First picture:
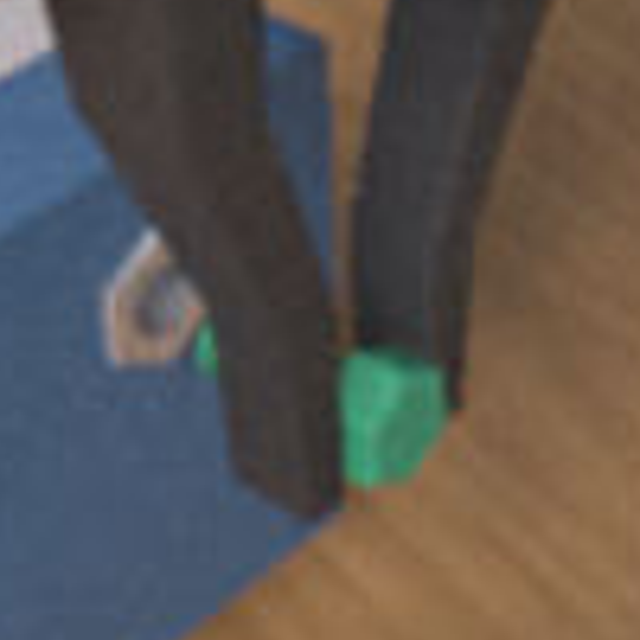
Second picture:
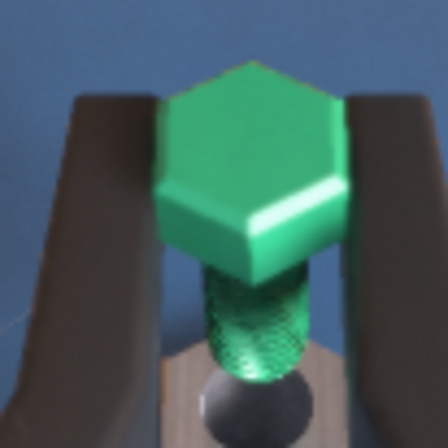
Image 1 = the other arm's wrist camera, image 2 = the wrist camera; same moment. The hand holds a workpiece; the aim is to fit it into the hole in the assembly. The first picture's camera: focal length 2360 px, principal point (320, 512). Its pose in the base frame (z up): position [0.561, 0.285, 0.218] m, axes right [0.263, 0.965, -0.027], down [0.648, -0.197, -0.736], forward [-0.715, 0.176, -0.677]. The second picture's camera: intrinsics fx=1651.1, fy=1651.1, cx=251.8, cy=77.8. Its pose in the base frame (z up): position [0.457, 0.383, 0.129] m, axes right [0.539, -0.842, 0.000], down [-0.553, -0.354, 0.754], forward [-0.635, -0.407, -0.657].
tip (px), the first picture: (220, 339)
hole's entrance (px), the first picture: (165, 300)
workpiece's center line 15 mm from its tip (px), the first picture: (325, 390)
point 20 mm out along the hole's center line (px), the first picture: (300, 375)
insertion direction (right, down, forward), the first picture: [-0.74, -0.44, 0.51]
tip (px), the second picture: (257, 338)
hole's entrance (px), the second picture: (256, 404)
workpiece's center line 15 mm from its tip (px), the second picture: (253, 233)
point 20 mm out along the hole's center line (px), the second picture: (257, 264)
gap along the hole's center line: 8 mm
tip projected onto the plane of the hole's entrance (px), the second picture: (257, 392)
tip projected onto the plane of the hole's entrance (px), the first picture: (166, 308)
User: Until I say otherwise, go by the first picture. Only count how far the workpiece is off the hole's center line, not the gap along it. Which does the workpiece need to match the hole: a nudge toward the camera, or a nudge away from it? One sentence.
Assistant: It needs a nudge toward the camera.
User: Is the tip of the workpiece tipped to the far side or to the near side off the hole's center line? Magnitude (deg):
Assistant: 1° to the far side
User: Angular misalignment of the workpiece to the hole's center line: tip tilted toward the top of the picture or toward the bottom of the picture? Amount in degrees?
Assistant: 3° down
